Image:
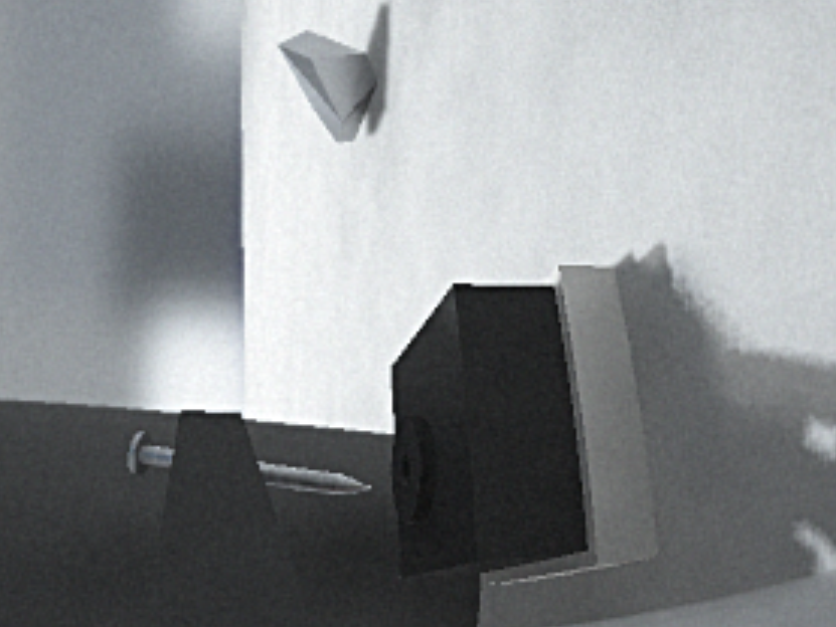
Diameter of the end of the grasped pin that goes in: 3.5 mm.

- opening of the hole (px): [404, 469]
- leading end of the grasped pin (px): [370, 488]
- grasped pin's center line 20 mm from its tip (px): [250, 471]
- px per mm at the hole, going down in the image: 6.0
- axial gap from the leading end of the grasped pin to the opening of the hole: 6.7 mm
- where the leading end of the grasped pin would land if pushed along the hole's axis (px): [411, 487]
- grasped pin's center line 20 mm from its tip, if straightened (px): [244, 488]
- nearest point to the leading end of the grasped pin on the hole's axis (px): [365, 470]
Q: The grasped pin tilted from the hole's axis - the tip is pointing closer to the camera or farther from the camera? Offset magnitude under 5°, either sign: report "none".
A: closer
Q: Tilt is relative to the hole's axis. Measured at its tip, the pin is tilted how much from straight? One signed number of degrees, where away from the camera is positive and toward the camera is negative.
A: -20°
